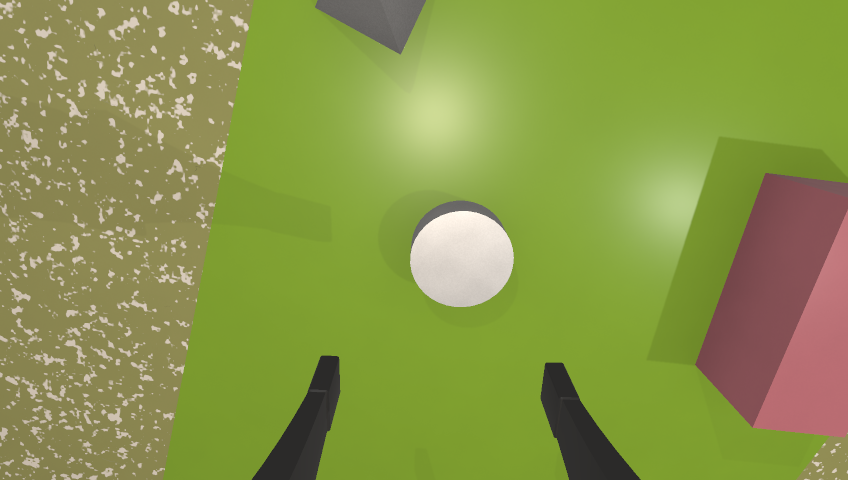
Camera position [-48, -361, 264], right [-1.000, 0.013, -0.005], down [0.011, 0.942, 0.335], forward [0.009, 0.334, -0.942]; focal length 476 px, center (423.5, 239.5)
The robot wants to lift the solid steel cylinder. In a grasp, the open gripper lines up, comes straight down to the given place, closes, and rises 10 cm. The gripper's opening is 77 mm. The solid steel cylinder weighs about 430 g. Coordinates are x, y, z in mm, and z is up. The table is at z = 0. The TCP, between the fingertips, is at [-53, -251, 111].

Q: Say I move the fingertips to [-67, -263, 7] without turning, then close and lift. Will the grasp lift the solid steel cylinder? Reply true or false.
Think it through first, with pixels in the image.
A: Open fingertips: [394, 248] and [527, 253]
Their height above the table: 7 mm
Way in: clear.
The fingers overlap it by 15 mm from their tips.
Width at the pads: 56 mm
Once gripped, the pads press on it head-on.
Weight: about 430 g
Center of mass: [460, 253], 0 mm horizontally from the middle of where it's gripped
The pads can hold that.
Answer: true

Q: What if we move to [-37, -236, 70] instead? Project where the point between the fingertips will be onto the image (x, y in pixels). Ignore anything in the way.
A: [405, 353]

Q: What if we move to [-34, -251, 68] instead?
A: [398, 321]

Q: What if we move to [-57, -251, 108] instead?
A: [452, 373]

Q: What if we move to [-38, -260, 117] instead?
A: [400, 368]

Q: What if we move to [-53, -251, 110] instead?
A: [441, 376]

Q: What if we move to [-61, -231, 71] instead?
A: [456, 363]

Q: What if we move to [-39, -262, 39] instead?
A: [410, 276]
